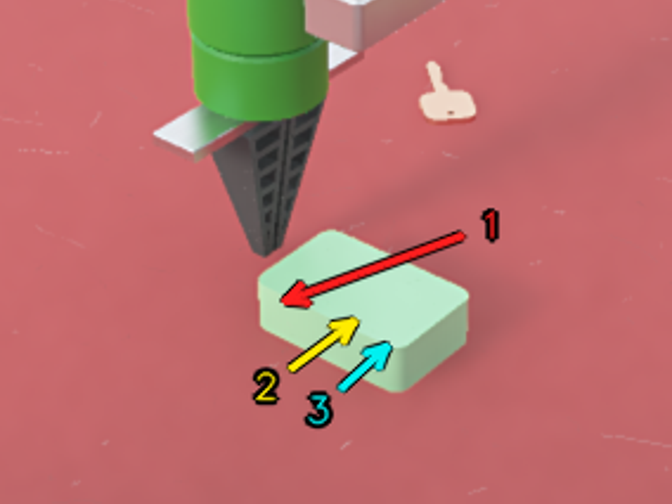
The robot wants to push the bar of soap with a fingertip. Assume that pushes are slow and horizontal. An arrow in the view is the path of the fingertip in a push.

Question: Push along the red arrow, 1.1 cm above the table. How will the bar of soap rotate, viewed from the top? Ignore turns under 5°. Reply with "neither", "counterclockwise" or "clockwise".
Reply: counterclockwise
